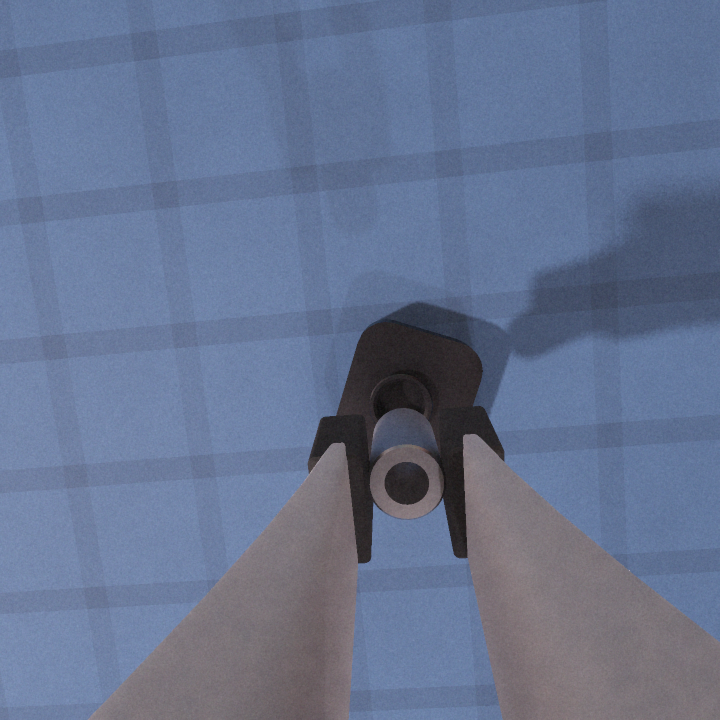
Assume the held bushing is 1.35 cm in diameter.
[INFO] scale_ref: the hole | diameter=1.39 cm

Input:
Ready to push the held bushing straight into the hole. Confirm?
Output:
Yes. It's lined up and straight, so slide it straight in.
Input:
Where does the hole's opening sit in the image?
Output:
[400, 405]
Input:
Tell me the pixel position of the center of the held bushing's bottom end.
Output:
[403, 437]
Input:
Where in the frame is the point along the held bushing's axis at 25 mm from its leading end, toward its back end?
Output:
[406, 475]
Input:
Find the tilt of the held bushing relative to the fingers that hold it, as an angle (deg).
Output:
9 deg
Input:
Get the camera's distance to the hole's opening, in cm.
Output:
15.7 cm
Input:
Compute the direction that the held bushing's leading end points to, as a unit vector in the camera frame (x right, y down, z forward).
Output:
[0.06, -0.13, 0.99]
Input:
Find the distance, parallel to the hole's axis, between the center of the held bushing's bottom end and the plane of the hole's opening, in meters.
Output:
Can't tell exactly from nearly end-on: about 0.0260 to 0.0420 m. A look from the side would settle it.
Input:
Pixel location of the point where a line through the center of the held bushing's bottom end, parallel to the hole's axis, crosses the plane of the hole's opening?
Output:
[400, 405]
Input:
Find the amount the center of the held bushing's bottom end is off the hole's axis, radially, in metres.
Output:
0.0000 m
